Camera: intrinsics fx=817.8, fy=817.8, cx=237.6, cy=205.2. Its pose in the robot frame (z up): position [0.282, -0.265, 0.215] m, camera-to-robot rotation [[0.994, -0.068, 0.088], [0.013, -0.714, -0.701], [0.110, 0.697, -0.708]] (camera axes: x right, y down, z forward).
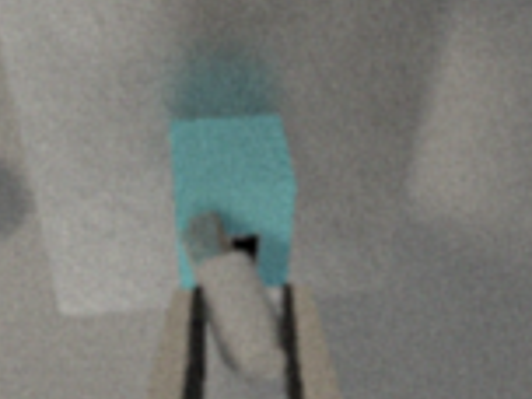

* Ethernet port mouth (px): (244, 251)
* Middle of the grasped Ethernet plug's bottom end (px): (202, 229)
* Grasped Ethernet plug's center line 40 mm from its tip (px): (262, 366)
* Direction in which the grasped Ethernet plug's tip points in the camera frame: [-0.33, -0.67, 0.67]
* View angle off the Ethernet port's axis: 48°
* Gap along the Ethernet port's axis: 3.0 mm
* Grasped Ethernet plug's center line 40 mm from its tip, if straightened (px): (218, 374)
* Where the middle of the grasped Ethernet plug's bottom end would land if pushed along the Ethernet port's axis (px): (201, 220)
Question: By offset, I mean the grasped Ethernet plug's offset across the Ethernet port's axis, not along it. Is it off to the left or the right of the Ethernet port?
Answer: left
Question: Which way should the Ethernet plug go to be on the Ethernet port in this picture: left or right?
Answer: right
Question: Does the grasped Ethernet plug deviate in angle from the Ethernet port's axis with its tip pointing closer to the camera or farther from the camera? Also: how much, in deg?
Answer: Closer, 1°
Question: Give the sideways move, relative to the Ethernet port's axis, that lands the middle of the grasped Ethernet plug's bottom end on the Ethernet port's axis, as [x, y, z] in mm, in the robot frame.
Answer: [10.3, -12.0, 0.0]
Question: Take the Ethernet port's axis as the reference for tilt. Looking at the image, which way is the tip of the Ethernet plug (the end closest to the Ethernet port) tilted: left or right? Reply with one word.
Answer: left
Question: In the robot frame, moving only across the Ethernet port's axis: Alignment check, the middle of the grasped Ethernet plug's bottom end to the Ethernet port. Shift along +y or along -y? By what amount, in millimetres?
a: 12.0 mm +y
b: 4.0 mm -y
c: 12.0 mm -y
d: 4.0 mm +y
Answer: c
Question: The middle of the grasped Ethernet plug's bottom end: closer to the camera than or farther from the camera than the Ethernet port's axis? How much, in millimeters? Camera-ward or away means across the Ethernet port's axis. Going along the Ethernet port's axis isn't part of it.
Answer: Closer, 12.9 mm
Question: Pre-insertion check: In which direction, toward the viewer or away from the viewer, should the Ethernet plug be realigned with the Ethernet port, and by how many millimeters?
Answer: Away from the viewer, 12.9 mm
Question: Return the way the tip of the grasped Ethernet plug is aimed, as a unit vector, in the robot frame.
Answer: [-0.22, 0.00, -0.97]
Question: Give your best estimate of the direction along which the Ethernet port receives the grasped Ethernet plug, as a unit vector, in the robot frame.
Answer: [0.00, 0.00, -1.00]
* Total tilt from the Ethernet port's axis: 13°
